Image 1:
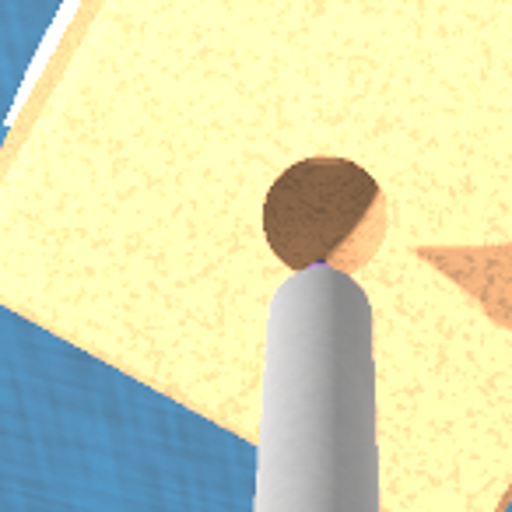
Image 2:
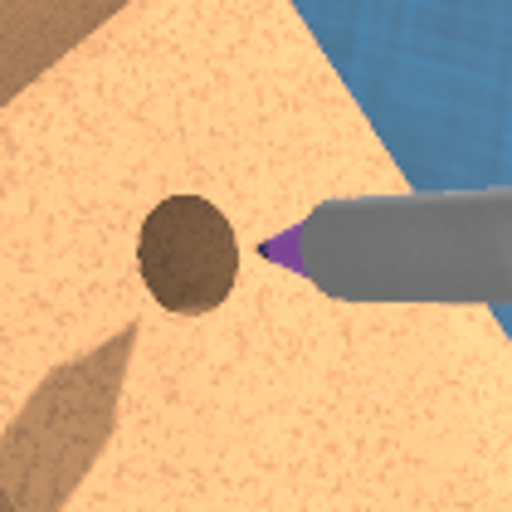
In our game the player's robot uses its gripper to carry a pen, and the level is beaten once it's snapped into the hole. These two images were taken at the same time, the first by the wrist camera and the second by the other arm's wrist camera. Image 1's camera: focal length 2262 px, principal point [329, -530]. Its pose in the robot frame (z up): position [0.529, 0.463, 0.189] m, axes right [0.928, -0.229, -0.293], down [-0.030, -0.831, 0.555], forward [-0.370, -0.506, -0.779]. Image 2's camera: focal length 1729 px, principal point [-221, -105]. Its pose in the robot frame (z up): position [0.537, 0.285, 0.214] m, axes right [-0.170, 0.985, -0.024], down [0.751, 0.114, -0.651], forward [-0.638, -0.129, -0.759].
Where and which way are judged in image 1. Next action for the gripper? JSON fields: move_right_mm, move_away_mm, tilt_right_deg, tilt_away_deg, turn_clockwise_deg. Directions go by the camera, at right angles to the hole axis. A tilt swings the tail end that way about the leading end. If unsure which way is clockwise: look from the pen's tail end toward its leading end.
{"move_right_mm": 0.4, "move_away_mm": 0.0, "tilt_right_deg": 0, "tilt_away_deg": 0, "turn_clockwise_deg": 0}
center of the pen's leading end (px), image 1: [320, 264]
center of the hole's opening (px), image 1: [325, 217]
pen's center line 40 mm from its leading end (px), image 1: [317, 503]
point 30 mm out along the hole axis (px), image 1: [324, 368]
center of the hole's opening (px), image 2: [188, 254]
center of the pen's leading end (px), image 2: [258, 250]
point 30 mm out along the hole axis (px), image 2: [417, 252]
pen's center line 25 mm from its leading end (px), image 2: [468, 246]
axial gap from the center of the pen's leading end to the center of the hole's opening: 10 mm
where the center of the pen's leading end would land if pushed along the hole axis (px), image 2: [189, 251]
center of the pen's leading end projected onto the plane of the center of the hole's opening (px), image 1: [321, 217]
